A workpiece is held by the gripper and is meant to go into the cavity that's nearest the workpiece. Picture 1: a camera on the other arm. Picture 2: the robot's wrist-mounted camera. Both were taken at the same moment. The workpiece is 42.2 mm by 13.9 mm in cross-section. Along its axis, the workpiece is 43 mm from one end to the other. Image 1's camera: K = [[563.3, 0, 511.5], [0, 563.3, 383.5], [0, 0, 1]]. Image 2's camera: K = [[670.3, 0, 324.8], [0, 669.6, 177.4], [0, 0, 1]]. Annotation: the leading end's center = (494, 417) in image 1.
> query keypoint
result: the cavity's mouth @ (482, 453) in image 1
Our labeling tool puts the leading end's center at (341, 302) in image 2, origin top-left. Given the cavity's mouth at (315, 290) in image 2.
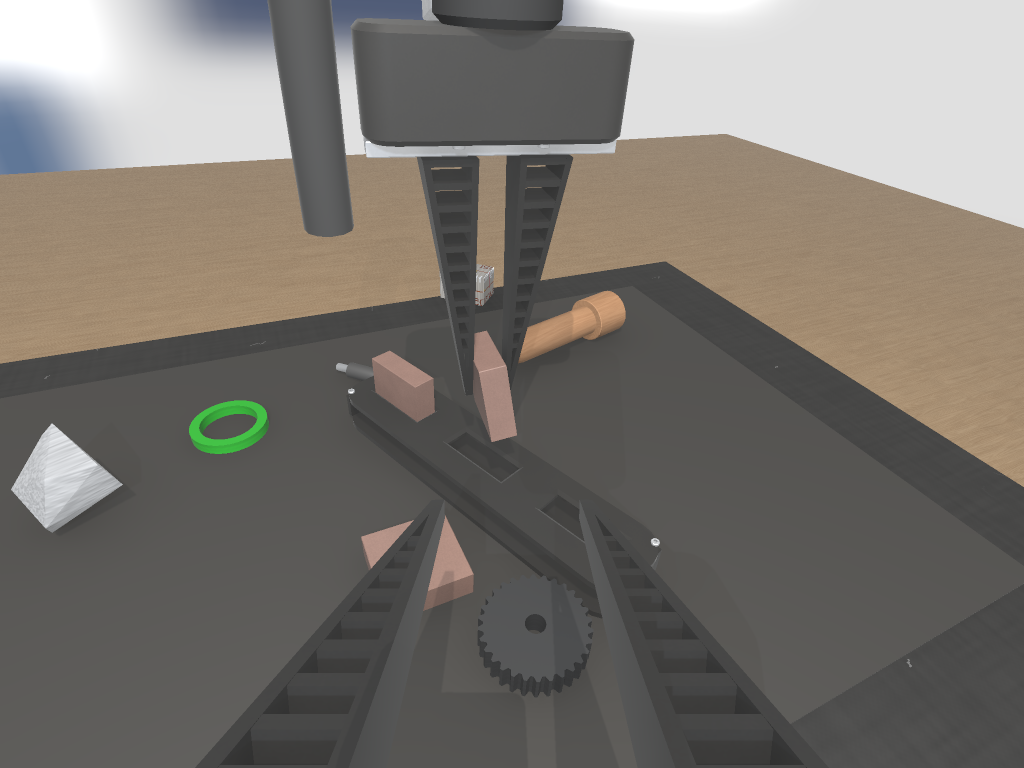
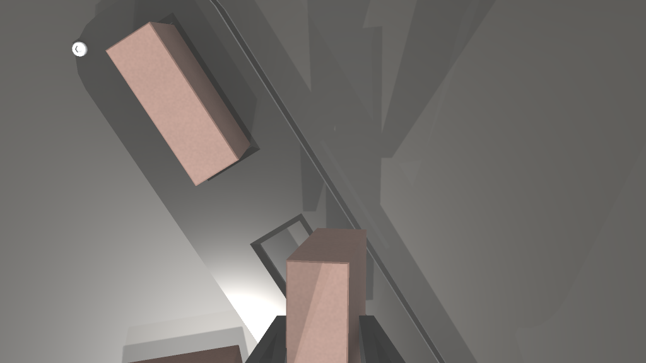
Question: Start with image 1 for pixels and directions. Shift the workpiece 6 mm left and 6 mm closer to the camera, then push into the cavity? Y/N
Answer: No. Swing the workpiece's back end 10 degrees right and 4 degrees closer to the camera, pivoting on its leading end. Twist it 32 degrees counterclockwise, as seen from its back end. Then make that move, and push it straight in.
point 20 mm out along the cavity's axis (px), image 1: (483, 426)
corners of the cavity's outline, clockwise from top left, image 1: (447, 441), (466, 429), (519, 466), (501, 479)
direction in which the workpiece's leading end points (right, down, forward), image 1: [0.13, 0.84, 0.53]
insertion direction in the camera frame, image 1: [-0.05, 0.81, 0.58]
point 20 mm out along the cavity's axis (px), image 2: (314, 315)
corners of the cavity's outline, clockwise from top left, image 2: (258, 246), (299, 221), (370, 333), (331, 356)
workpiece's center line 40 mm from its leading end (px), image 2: (318, 351)
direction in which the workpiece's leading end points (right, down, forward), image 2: [0.15, -0.09, 0.98]
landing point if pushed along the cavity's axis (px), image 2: (339, 276)
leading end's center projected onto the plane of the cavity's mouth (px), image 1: (493, 446)
